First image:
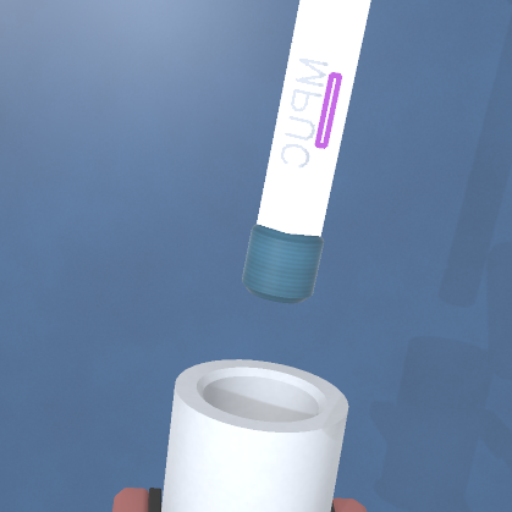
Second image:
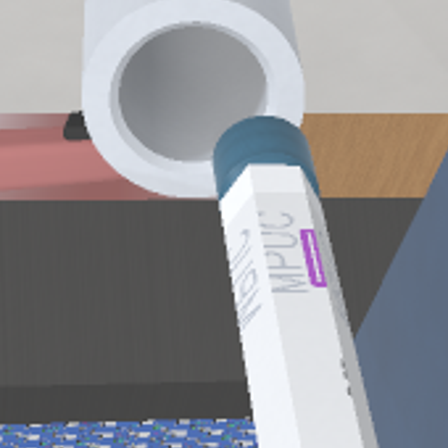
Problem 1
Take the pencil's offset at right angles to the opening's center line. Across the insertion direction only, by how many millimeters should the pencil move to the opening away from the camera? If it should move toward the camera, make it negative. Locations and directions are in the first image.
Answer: -5.9 mm

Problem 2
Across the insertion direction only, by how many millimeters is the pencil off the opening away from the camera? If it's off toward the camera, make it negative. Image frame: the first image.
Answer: +5.9 mm

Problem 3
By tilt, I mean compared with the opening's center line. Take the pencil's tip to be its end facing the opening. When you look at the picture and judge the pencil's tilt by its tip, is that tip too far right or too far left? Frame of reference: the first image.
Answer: The tip is too far left.

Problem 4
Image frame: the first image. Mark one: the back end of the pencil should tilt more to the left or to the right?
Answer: left

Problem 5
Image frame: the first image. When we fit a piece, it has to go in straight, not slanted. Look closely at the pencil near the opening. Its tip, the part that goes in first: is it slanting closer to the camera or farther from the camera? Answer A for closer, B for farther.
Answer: A

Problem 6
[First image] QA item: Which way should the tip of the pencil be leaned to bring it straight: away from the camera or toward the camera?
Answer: The tip should be leaned 3° away from the camera.

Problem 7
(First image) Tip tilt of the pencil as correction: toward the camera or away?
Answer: As correction, the tip should be tilted 3° away from the camera.
